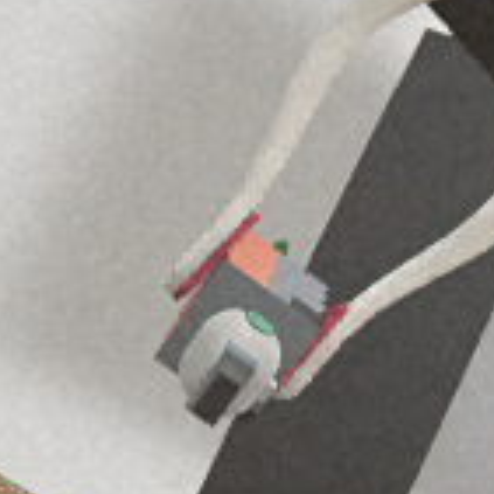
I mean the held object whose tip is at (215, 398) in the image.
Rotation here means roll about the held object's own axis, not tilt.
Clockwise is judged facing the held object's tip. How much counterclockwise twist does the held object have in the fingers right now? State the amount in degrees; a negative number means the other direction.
10
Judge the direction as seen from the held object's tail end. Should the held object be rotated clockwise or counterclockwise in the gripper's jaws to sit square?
counterclockwise
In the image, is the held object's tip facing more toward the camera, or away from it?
toward
